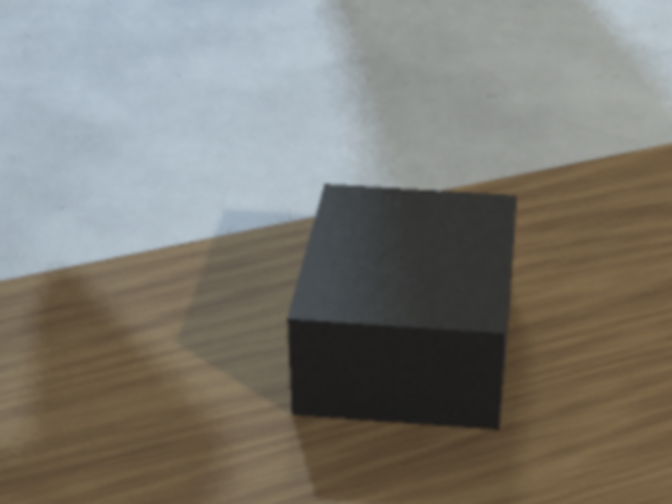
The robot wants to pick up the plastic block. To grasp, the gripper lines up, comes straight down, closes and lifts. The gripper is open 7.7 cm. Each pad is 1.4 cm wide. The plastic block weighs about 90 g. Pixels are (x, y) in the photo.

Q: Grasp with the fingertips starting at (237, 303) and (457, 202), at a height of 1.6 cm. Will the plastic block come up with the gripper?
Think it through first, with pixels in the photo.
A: Way in: clear.
The fingers overlap it by 1.4 cm from their tips.
They meet a corner or a slope.
That's too steep for friction to hold.
Answer: No
